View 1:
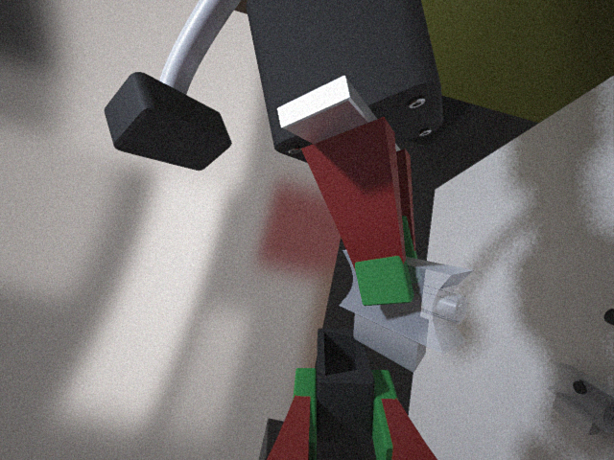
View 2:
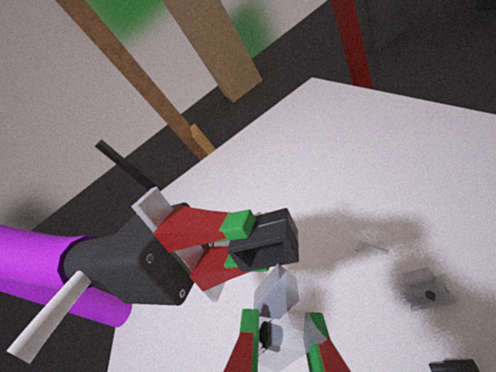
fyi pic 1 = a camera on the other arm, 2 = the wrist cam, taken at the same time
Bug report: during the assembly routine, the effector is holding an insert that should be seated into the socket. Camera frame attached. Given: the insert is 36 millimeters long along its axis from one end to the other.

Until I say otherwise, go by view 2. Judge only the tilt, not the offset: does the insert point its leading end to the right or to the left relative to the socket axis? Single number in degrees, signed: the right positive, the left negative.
-6
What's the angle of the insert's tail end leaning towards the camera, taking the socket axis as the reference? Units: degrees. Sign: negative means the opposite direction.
0
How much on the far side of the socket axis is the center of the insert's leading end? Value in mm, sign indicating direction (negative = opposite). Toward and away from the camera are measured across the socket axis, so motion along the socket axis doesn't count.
17
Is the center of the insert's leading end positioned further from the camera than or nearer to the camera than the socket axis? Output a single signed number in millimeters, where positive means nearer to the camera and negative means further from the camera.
-17
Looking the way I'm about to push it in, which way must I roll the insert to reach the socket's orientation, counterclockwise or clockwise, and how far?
Clockwise, 39°.
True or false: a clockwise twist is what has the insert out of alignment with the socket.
False
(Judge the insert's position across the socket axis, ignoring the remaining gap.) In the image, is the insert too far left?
No
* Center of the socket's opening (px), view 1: [341, 350]
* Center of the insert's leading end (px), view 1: [391, 349]
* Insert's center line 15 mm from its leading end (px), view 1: [394, 311]
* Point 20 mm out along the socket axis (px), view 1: [342, 302]
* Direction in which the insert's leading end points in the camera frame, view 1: [-0.06, 0.99, 0.09]
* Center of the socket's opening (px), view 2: [262, 256]
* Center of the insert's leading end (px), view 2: [276, 281]
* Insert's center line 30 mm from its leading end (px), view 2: [278, 341]
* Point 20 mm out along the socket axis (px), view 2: [256, 291]
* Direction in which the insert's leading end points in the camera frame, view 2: [0.07, -0.53, 0.85]
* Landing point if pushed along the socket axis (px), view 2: [276, 279]
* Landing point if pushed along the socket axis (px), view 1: [391, 352]
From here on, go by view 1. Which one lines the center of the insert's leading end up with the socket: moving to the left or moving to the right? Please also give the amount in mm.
Left, 19 mm
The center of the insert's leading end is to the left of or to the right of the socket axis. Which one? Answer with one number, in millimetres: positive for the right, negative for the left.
19
